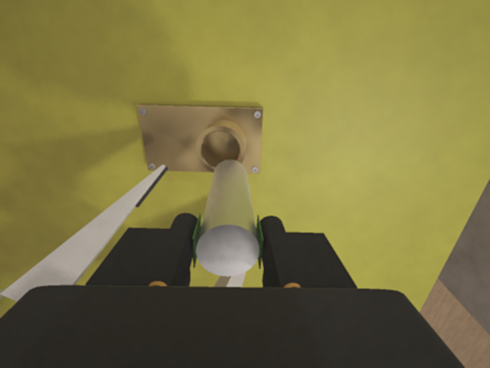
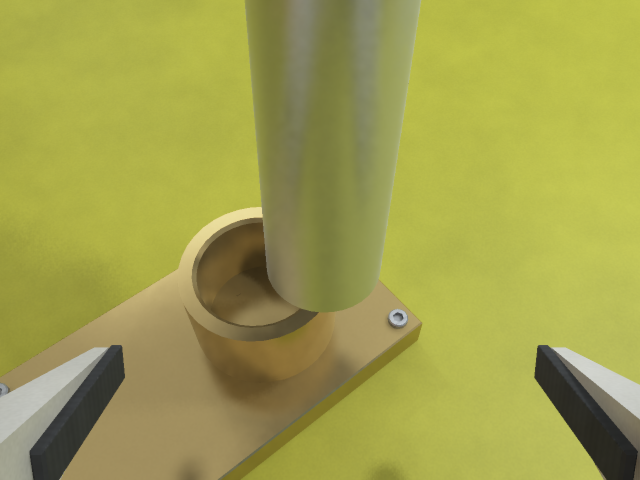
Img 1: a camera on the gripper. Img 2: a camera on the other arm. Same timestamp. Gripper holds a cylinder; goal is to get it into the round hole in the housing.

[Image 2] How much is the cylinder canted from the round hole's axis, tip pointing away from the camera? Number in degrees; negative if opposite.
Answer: -5

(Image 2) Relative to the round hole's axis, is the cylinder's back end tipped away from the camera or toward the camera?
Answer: Away

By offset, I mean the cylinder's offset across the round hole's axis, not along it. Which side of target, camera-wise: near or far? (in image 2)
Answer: Near.

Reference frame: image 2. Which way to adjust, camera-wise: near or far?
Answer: Far.

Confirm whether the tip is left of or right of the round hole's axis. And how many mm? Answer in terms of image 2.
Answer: Right, 17.4 mm

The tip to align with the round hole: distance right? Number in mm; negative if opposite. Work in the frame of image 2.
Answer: -17.4

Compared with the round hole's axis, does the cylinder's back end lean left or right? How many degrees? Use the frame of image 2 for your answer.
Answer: Right, 2°

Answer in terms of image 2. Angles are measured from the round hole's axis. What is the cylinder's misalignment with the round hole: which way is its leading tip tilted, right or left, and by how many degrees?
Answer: Left, 2 degrees
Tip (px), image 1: (230, 175)
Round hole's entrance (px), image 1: (220, 151)
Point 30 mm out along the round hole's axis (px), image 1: (215, 163)
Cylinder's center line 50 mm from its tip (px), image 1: (229, 202)
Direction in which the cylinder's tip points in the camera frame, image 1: [-0.05, -0.38, 0.93]
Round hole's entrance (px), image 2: (257, 269)
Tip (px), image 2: (323, 265)
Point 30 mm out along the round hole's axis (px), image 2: (244, 200)
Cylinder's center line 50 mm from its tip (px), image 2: (329, 98)
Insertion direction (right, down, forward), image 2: [0.01, 0.58, 0.82]
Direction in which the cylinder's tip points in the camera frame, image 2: [-0.02, 0.65, 0.76]
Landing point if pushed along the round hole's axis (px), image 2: (323, 292)
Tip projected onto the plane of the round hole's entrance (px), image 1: (231, 169)

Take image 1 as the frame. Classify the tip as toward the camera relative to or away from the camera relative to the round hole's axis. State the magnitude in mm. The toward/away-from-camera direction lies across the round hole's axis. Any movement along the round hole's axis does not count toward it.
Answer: Away, 13.5 mm

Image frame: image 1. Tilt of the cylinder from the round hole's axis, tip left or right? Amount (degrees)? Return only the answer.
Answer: Left, 3°

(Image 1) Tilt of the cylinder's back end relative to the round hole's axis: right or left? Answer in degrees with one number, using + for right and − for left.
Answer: 3
